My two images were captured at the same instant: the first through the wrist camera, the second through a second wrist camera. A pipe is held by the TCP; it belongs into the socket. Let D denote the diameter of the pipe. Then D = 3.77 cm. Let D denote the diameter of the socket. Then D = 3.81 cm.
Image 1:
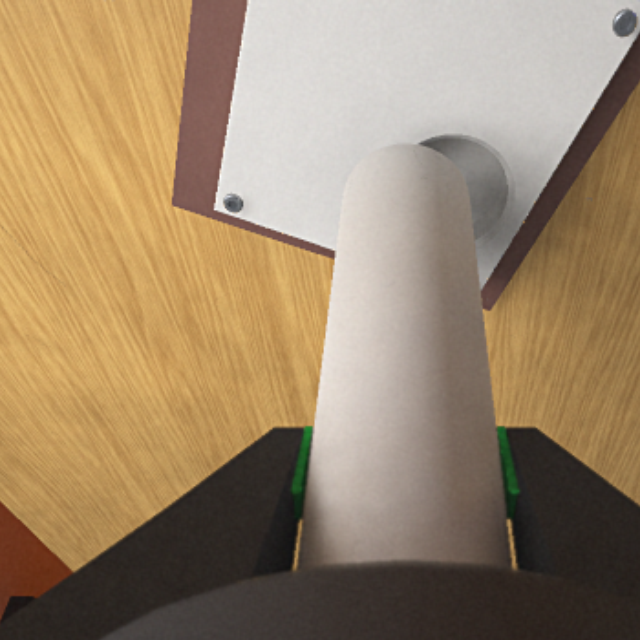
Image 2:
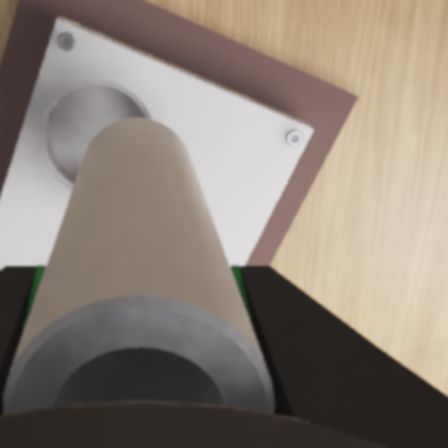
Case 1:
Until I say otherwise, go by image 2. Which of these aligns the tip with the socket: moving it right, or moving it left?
left

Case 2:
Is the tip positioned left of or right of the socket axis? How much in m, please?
right, 0.0142 m

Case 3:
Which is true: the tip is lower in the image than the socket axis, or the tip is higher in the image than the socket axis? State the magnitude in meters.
lower, 0.0079 m

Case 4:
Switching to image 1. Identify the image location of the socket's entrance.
[450, 199]

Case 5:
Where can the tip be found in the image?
[406, 207]

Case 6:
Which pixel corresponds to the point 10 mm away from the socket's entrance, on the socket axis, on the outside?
[451, 217]

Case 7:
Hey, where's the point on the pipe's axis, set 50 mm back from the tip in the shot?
[405, 318]

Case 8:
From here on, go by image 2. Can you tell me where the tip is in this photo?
[137, 174]

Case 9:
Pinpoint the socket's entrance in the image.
[97, 140]

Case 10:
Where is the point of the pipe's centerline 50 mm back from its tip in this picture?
[137, 223]

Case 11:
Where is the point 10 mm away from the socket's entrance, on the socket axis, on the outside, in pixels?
[95, 146]

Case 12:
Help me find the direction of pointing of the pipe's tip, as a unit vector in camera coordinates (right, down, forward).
[-0.02, -0.42, 0.91]

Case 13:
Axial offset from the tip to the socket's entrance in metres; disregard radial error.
0.0177 m

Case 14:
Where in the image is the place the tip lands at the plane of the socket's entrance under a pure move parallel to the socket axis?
[137, 162]

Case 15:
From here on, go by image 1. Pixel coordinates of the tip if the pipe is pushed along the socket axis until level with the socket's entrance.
[406, 176]

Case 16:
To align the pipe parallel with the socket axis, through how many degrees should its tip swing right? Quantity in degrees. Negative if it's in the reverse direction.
0

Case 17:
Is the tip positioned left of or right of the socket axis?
left

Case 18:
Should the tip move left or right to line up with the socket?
right
